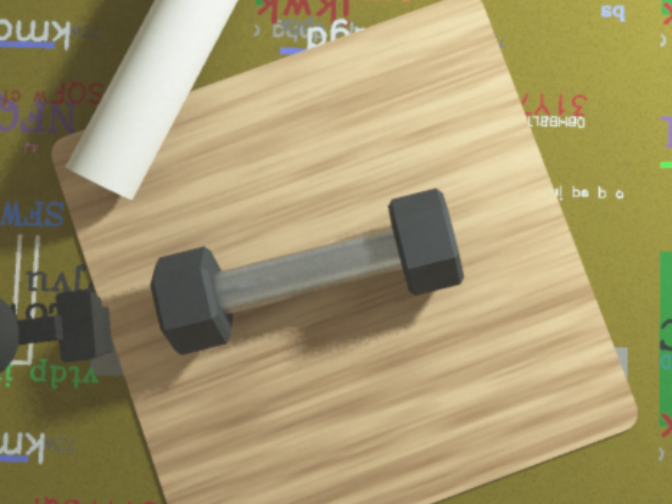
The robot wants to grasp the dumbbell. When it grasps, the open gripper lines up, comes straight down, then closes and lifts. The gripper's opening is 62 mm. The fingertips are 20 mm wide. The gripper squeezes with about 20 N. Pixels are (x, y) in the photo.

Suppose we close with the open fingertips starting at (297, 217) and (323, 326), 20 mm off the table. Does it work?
Yes.
